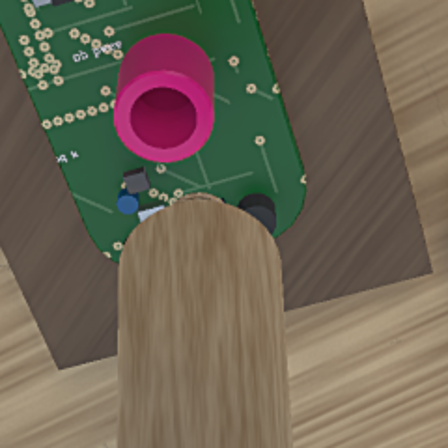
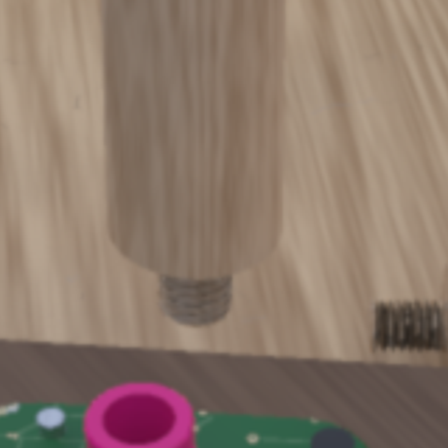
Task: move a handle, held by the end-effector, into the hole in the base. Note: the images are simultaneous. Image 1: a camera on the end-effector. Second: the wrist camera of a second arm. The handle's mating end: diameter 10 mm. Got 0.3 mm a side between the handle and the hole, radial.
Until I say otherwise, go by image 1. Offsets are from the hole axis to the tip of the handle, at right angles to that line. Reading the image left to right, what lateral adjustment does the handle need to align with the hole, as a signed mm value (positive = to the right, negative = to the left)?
-6.0 mm
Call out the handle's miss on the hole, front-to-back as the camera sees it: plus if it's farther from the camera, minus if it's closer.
+6.7 mm
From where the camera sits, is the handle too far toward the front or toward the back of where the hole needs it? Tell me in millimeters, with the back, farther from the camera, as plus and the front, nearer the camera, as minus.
+6.7 mm
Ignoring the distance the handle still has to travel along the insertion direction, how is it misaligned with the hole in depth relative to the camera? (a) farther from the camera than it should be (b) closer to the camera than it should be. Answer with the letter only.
a
